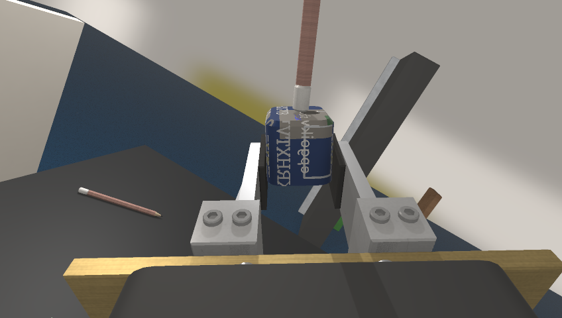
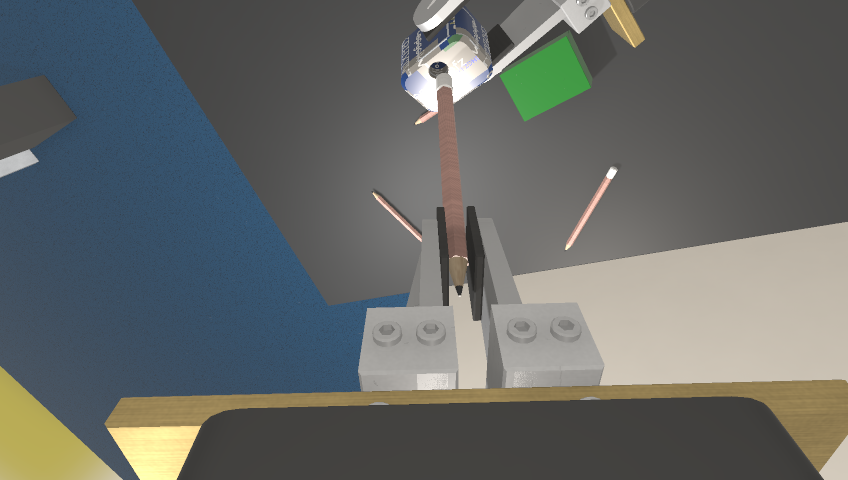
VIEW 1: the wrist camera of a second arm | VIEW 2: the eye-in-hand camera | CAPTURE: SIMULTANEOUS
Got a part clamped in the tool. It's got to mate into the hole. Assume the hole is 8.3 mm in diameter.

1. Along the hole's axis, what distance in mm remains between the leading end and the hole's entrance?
0.7 mm
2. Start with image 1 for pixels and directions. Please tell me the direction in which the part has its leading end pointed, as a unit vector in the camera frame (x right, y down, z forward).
[-0.08, 0.92, 0.39]
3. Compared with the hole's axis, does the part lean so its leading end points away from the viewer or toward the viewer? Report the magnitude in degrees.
3.7° away
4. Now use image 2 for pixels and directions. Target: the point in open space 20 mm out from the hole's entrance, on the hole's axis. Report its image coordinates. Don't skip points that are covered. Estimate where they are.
(440, 100)
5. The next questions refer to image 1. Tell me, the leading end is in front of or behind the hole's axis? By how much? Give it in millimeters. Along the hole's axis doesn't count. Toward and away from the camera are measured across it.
0.5 mm behind
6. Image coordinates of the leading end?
(300, 110)
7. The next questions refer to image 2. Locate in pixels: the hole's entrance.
(438, 70)
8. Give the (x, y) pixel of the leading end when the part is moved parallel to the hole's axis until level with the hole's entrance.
(443, 78)
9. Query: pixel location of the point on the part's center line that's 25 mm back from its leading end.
(446, 111)
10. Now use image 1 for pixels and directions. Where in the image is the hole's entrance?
(310, 112)
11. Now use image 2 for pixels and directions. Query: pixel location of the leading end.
(443, 79)
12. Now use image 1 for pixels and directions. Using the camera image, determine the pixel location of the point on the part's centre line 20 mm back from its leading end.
(305, 63)
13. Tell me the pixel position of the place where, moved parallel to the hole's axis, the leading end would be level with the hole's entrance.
(300, 112)
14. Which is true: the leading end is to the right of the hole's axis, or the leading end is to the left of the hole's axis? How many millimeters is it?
4.6 mm left
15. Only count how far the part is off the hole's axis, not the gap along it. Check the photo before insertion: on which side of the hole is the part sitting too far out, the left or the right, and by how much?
The left, 4.6 mm
